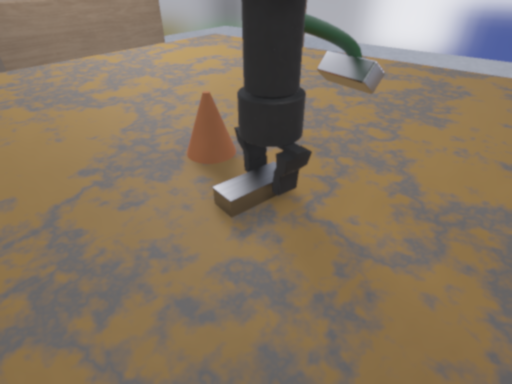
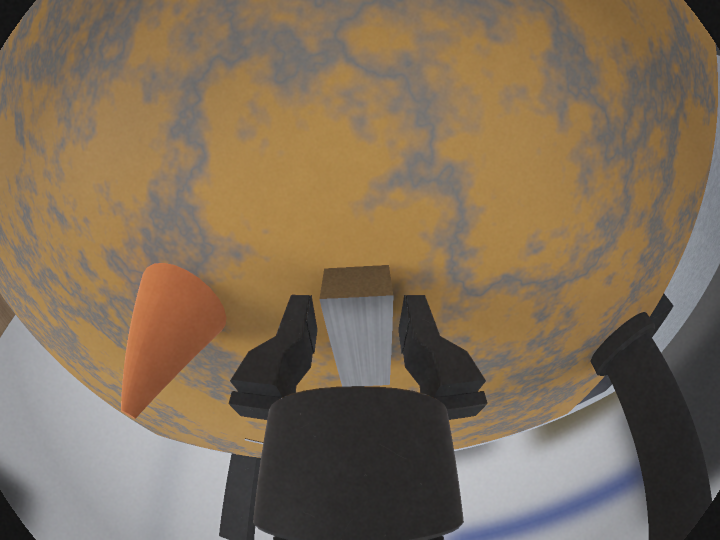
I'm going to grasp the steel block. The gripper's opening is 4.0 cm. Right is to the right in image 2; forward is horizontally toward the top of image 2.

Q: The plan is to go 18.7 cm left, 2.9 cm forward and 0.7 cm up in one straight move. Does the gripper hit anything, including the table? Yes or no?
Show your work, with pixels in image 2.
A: Path of the gripper's tip: (357, 313) to (71, 273)
Height above the table: 1.2 cm to 1.9 cm
After 0.4 cm, a finger hits the steel block at (391, 340).
Answer: Yes
